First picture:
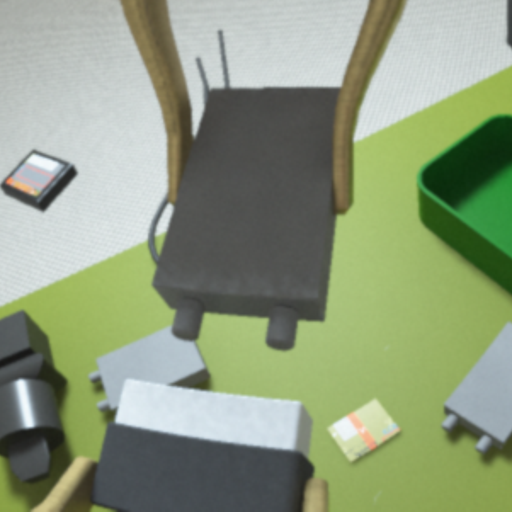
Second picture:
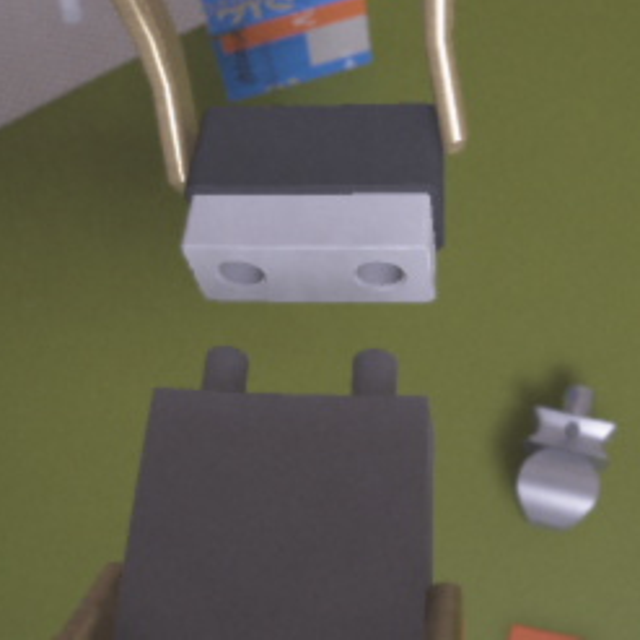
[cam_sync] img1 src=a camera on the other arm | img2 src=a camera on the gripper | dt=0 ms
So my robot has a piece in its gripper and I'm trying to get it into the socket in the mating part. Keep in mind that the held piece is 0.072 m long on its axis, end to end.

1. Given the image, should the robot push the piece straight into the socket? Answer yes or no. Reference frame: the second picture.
Yes. It's lined up and straight, so guide it straight in.
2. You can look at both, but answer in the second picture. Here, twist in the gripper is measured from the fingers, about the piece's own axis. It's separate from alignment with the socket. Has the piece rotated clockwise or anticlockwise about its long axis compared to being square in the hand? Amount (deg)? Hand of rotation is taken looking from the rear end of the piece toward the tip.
0 degrees
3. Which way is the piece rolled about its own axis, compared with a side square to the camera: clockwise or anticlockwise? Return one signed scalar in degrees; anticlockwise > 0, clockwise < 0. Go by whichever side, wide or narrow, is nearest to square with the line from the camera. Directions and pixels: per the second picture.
13
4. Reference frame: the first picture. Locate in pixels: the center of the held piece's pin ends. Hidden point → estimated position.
(230, 342)
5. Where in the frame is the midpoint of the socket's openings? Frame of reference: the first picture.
(219, 401)
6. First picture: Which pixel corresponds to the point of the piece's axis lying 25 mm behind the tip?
(249, 245)
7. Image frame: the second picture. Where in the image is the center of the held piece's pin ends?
(300, 356)
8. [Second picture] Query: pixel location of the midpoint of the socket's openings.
(309, 276)
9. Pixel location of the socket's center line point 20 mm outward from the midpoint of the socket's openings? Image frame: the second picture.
(297, 393)
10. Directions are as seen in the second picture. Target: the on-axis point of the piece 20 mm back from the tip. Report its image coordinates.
(288, 483)
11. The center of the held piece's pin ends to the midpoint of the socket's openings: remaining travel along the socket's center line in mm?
13.9 mm
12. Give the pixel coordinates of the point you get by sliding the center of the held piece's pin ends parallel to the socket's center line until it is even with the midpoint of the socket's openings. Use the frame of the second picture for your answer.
(309, 276)
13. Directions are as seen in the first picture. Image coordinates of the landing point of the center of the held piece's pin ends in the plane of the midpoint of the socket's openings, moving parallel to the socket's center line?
(219, 401)
